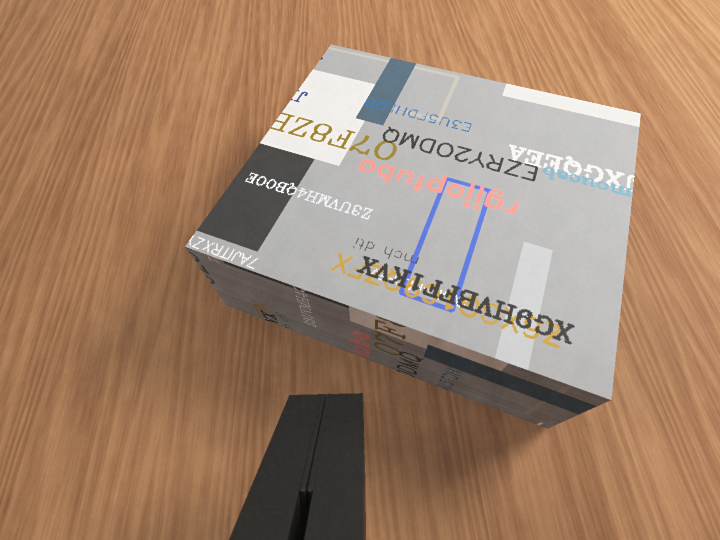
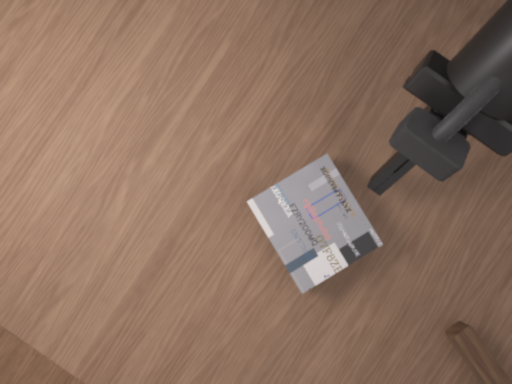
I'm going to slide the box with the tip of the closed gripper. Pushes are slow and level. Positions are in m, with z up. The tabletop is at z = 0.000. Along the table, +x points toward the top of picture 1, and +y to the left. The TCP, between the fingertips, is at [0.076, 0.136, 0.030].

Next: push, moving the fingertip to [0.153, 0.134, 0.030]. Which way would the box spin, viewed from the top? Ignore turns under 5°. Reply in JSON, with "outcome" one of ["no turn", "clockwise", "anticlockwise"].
{"outcome": "clockwise"}

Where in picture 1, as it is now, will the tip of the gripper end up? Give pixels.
[342, 193]

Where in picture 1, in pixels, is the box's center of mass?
[426, 212]

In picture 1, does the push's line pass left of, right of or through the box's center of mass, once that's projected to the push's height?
Left of it

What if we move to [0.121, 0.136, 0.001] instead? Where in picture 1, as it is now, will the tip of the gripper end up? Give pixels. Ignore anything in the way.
[339, 314]

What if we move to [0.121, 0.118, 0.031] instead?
[393, 274]
